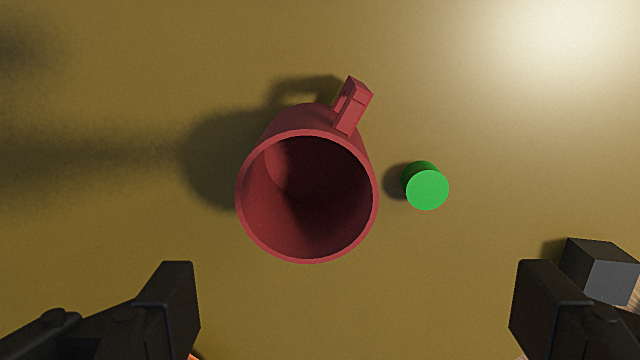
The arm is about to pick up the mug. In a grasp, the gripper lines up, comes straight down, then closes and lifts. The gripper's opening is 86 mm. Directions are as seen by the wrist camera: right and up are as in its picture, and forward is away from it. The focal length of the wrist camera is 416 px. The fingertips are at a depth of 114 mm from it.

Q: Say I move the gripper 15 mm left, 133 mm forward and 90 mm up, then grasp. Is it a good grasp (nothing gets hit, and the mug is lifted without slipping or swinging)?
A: Yes.

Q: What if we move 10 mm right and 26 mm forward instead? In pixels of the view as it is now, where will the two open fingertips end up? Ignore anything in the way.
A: (250, 274) and (506, 273)

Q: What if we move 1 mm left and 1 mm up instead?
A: (194, 290) and (508, 289)
